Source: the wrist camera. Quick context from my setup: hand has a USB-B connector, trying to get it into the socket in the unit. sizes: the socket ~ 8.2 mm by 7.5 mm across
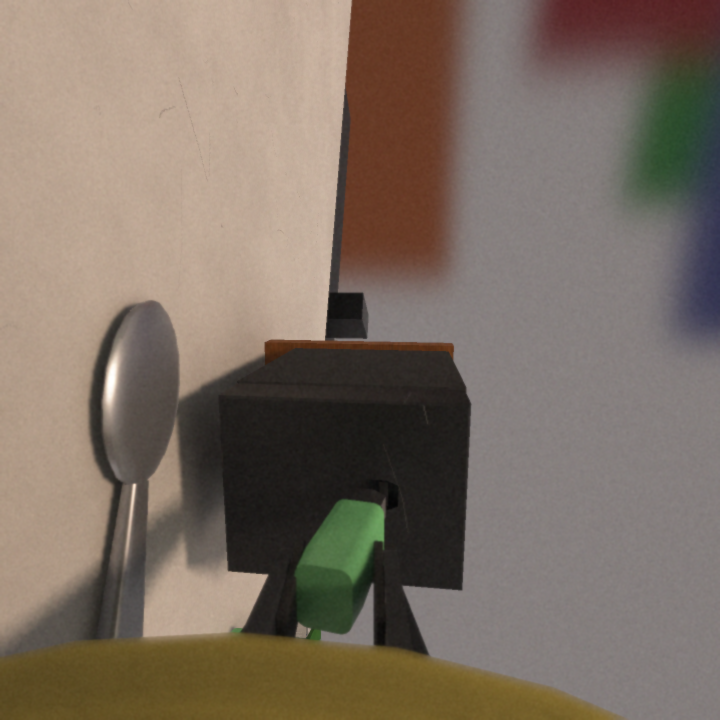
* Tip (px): (371, 504)
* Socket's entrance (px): (383, 495)
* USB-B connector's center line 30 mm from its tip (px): (335, 575)
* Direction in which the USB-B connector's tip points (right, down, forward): [0.25, -0.13, 0.96]
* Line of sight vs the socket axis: 27 deg
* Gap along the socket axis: 2.4 mm
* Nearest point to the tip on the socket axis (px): (382, 500)
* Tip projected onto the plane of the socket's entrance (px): (372, 499)
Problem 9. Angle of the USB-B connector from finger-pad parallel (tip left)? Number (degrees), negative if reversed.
-13
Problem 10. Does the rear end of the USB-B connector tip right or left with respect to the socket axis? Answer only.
Left
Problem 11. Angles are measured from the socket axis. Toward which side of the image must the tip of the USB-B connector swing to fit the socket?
Left
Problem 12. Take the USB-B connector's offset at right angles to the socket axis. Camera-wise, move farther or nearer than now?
Nearer
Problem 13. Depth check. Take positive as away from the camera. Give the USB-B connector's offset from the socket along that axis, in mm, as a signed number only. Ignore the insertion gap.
+1.7
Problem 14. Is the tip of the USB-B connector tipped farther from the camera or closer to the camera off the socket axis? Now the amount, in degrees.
Farther, 1 deg
